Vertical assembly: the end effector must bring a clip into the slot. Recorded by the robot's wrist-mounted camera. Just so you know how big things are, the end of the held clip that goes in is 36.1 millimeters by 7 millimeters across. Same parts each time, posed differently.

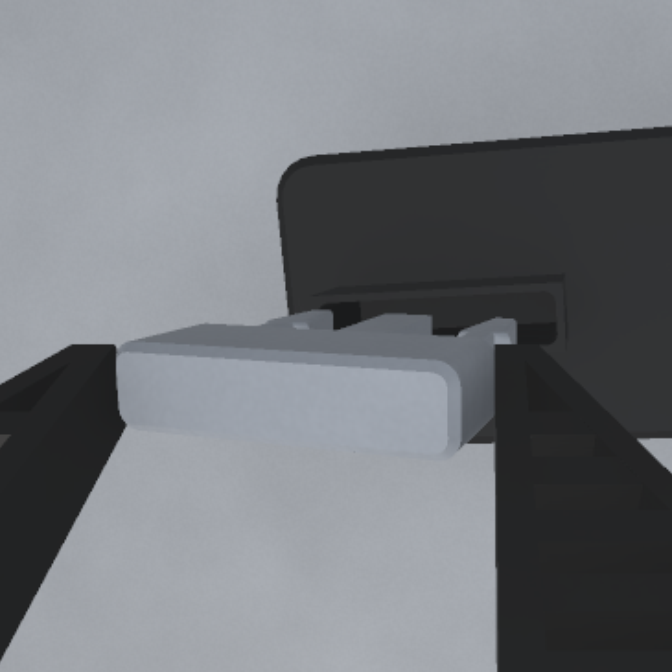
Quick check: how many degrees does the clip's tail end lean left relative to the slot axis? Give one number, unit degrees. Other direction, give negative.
10
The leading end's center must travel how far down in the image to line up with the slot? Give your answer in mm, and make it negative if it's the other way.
-1.2
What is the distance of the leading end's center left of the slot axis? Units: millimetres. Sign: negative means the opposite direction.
2.7
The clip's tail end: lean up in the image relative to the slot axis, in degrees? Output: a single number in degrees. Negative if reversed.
0
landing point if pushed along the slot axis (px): (418, 331)

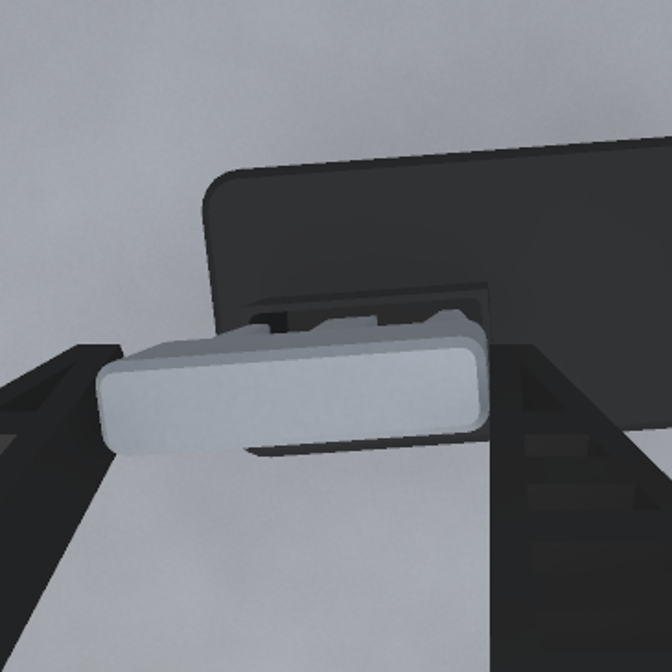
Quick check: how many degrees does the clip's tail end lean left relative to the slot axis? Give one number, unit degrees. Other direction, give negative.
0
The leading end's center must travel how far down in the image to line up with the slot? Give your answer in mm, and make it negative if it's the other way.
-0.1
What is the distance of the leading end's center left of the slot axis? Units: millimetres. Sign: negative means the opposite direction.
0.3
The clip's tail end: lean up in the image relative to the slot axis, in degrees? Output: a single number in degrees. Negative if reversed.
0
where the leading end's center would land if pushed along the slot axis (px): (364, 332)
